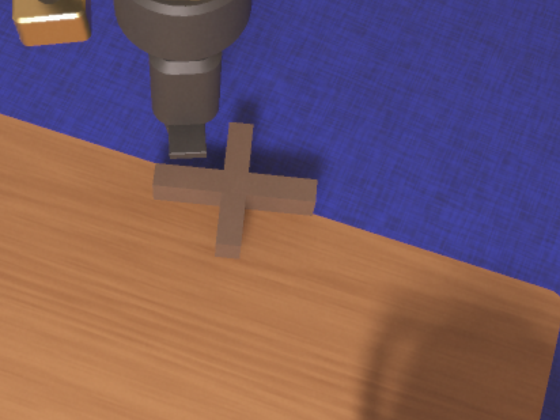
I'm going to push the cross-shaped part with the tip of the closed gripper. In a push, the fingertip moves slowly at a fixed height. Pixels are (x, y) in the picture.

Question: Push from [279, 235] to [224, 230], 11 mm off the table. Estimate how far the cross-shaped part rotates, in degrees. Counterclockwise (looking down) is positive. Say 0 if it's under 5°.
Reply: -21
